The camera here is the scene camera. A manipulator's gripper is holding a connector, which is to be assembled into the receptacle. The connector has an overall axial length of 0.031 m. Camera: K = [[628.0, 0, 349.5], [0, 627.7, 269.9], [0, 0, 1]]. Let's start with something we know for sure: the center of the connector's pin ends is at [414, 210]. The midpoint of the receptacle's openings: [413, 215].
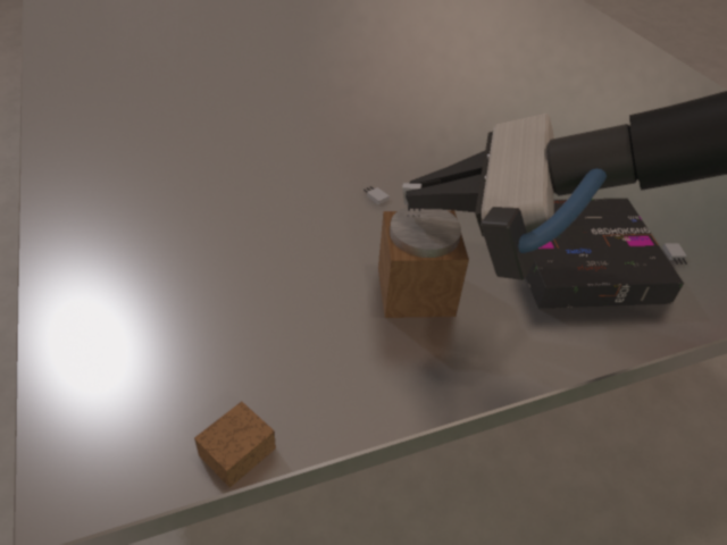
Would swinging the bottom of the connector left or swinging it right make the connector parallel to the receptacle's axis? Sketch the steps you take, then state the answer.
Bottom at [414, 210]
30 mm back along its center line: [411, 186]
If it were straight, that would be at [418, 184]
The difference has a component of 6.0 px left
At about 1.11 px/mm, that's 6.0 / 1.11 = 5.4 mm
Its tail end leans asin(5.4 / 30) = 10° that way, so its bottom points right
Answer: left
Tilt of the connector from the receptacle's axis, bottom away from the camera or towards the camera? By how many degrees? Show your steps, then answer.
Bottom at [414, 210]
30 mm back along its center line: [411, 186]
If it were straight, that would be at [418, 184]
The difference has a component of 1.9 px towards the camera
At about 0.65 px/mm, that's 1.9 / 0.65 = 2.9 mm
Its tail end leans asin(2.9 / 30) = 6° that way, so its bottom points away from the camera
Answer: away, 6°
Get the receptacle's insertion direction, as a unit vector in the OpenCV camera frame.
[-0.04, 0.72, 0.69]
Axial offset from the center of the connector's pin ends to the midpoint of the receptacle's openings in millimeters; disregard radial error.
4.9 mm
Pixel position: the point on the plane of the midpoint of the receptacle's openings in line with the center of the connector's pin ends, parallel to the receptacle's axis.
[413, 214]
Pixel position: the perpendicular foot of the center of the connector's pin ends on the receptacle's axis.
[414, 211]
